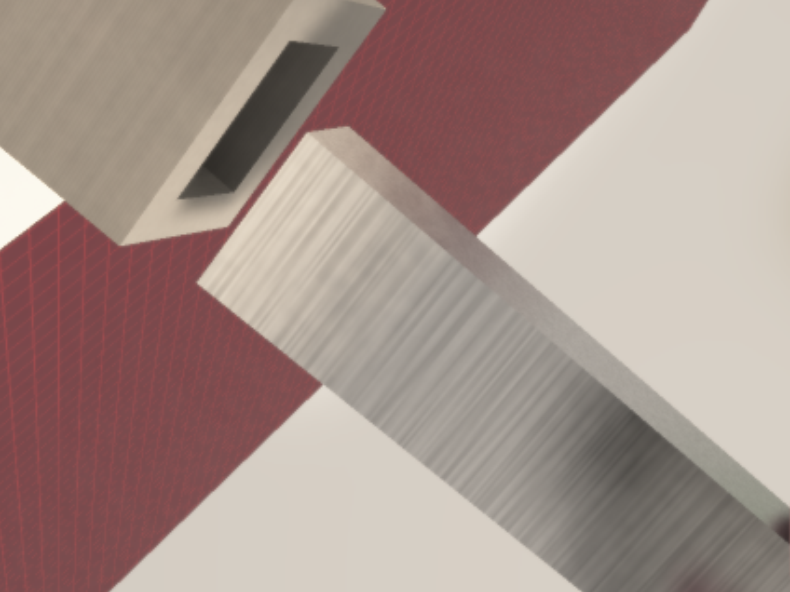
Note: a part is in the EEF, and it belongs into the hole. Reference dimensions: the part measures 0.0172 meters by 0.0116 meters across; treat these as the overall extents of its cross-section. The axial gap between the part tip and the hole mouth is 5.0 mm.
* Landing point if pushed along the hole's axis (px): [229, 164]
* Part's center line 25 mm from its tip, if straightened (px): [488, 385]
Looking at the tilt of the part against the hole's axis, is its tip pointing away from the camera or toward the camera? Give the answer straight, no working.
Toward
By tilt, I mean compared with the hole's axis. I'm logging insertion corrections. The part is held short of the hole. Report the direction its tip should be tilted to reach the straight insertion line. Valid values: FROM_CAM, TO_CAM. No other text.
FROM_CAM
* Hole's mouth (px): [260, 121]
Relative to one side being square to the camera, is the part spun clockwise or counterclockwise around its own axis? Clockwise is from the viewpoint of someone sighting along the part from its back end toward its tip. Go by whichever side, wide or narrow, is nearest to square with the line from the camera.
Counterclockwise
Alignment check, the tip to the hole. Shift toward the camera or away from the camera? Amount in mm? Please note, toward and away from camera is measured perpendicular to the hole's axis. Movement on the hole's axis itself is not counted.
1 mm toward
